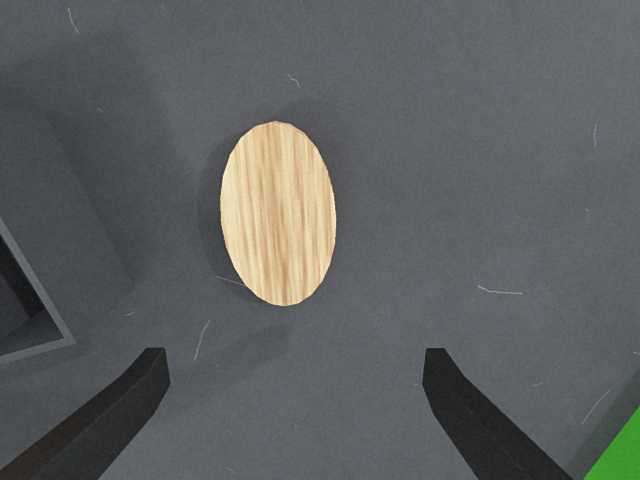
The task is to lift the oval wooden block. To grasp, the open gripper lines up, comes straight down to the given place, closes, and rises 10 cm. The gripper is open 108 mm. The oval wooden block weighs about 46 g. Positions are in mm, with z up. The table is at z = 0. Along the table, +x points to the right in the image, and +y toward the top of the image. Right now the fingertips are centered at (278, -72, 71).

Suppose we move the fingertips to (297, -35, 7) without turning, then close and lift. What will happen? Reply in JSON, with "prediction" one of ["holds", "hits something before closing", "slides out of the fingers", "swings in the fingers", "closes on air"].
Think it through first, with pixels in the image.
Open fingertips: (238, 235) and (433, 235)
Their height above the table: 7 mm
Way in: a finger hits the oval wooden block at (221, 223).
Answer: {"prediction": "hits something before closing"}
